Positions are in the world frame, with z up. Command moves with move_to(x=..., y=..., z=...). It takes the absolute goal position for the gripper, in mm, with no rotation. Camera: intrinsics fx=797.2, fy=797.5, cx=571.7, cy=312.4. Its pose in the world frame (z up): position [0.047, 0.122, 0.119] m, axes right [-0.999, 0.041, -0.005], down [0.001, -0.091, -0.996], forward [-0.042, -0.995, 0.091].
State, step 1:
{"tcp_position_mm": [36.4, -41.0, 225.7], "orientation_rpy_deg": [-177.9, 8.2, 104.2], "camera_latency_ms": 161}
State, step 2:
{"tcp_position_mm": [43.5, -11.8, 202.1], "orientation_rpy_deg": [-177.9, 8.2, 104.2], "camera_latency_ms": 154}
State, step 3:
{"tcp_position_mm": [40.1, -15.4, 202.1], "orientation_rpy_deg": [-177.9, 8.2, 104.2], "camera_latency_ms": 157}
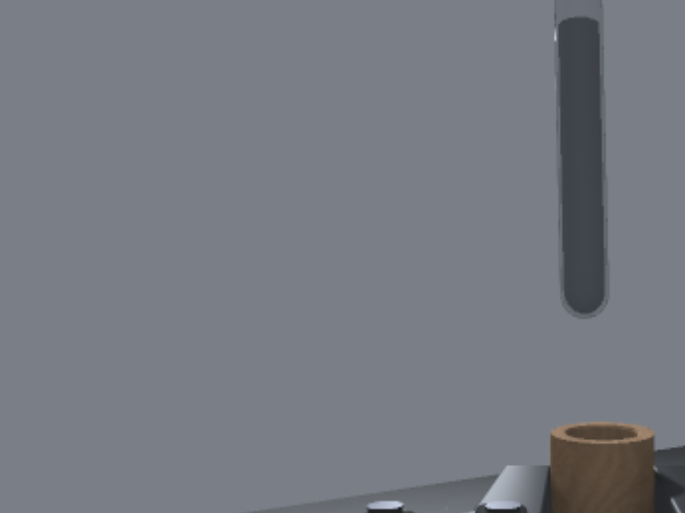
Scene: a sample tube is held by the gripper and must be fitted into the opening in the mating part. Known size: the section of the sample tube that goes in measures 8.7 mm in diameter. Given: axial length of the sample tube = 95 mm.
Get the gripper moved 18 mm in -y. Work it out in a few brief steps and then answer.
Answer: Now at [40.1, -15.4, 202.1]
Move by [0.0, -18.0, 0.0]
x: 40.1 + 0.0 = 40.1
y: -15.4 - 18.0 = -33.4
z: 202.1 + 0.0 = 202.1
Answer: move_to(x=40.1, y=-33.4, z=202.1)
